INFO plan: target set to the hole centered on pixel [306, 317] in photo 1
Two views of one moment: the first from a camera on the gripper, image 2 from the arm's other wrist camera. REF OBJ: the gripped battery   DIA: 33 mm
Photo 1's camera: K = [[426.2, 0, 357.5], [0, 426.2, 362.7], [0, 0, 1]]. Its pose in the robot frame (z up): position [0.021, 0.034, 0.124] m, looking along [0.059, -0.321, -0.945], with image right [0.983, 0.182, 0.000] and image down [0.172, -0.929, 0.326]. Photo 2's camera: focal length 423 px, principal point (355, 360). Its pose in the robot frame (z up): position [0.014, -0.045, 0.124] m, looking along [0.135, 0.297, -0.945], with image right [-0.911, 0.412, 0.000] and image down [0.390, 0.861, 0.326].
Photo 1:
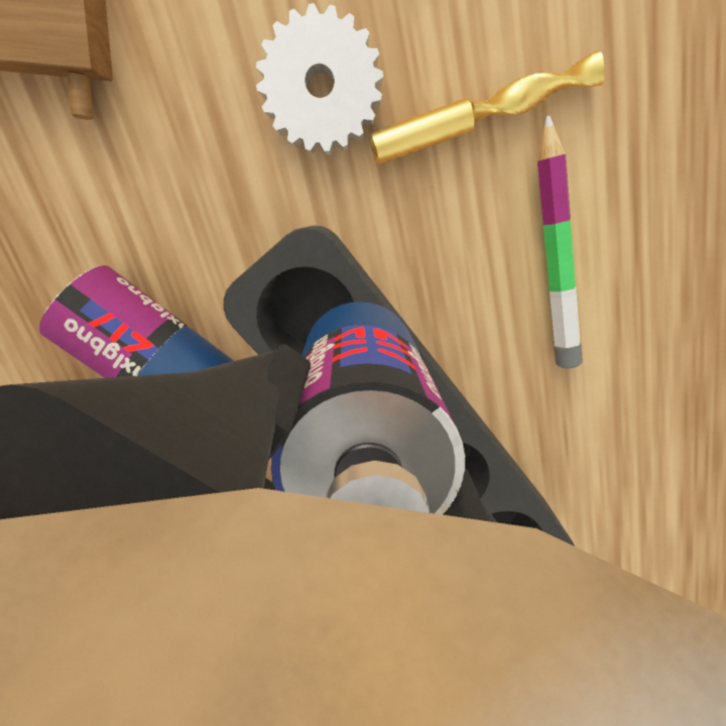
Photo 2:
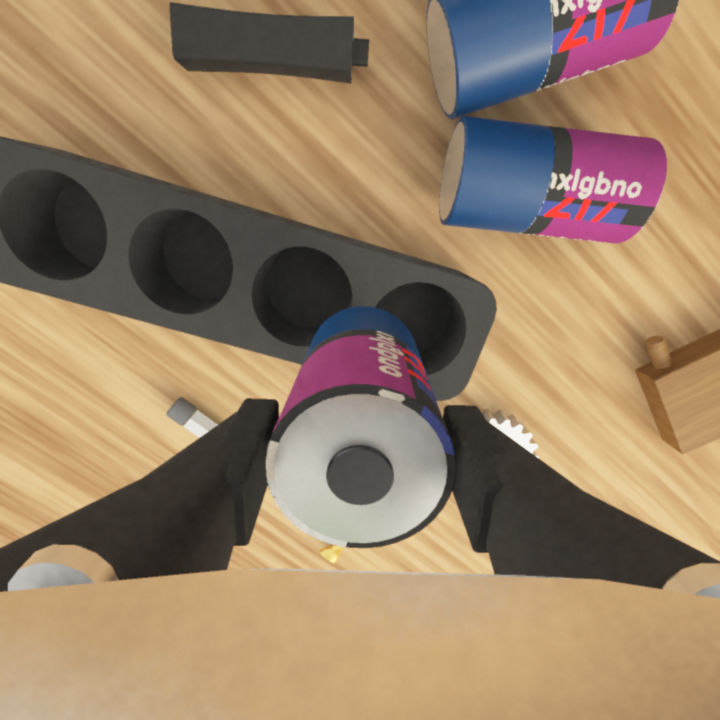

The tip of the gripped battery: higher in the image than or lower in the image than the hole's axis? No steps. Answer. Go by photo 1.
lower

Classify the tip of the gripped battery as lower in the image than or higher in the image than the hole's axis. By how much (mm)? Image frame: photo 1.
8 mm lower

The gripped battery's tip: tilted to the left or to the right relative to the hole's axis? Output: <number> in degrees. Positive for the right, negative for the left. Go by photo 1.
-1

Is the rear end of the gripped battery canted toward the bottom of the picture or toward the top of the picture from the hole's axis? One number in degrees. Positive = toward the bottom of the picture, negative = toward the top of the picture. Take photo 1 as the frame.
1

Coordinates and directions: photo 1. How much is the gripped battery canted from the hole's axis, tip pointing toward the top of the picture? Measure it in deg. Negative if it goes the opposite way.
1
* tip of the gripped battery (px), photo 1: (359, 355)
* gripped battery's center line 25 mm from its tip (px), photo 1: (361, 387)
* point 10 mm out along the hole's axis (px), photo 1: (303, 325)
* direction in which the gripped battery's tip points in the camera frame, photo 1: [-0.02, -0.34, 0.94]
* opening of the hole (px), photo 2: (417, 331)
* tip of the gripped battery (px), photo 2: (363, 358)
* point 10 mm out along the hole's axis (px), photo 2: (421, 339)
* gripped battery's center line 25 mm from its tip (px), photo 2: (362, 390)
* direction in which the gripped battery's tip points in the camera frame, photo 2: [0.03, -0.33, 0.94]
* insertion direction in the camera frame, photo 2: [0.00, -0.33, 0.95]
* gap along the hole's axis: 18 mm
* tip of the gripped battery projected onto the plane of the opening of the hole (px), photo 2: (362, 342)
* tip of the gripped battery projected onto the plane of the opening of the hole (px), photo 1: (359, 339)

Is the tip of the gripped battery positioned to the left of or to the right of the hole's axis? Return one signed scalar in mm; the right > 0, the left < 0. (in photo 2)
-19
